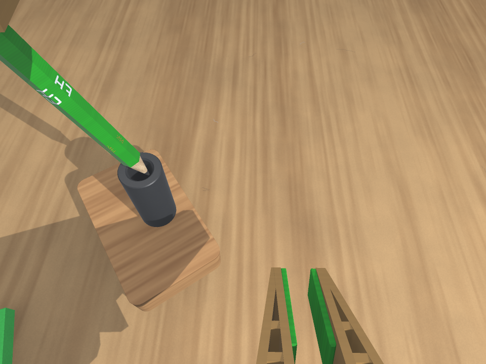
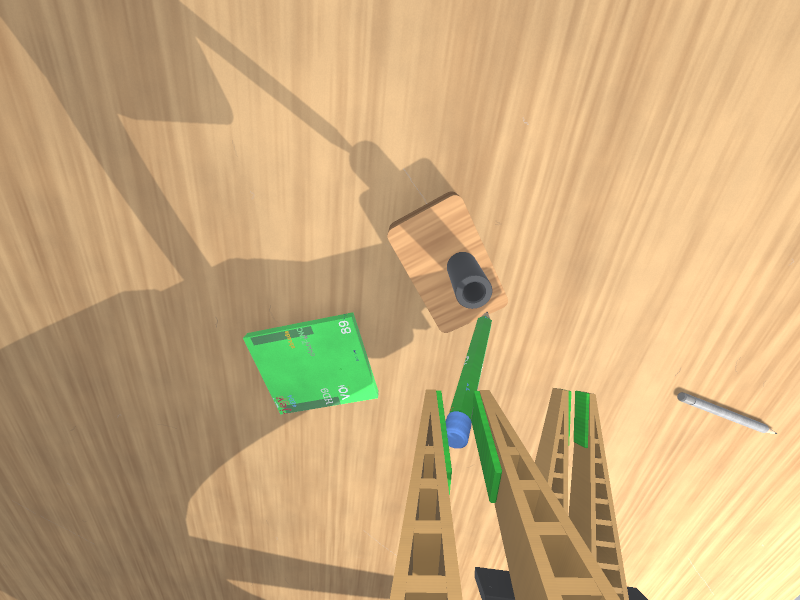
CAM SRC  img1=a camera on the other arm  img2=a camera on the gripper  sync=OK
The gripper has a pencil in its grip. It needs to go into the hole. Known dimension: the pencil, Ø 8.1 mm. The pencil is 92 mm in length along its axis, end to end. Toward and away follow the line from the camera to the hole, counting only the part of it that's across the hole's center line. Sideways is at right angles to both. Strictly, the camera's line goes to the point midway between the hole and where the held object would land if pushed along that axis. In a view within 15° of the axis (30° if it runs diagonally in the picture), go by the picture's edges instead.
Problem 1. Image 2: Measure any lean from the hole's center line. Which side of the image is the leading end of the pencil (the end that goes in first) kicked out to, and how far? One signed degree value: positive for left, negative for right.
-16.2°
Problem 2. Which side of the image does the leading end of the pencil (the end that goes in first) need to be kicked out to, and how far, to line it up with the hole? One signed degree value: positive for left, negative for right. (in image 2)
16.2°
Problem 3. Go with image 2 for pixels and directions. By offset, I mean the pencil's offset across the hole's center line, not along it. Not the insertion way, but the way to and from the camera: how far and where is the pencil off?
10.4 mm too far from the camera
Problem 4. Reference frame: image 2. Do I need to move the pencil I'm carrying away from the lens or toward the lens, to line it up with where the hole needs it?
I need to move it toward the lens.
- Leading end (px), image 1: (148, 174)
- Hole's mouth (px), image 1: (139, 169)
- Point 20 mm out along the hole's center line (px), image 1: (127, 142)
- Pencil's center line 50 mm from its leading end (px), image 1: (59, 93)
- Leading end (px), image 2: (487, 312)
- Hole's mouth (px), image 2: (473, 292)
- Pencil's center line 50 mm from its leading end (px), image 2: (473, 363)
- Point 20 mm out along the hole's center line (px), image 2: (481, 308)
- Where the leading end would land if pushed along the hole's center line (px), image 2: (484, 306)
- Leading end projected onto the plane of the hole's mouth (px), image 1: (152, 183)
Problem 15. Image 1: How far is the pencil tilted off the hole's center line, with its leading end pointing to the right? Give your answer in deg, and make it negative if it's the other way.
16.9
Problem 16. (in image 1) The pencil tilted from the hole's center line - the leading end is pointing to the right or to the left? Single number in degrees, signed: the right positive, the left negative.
16.9
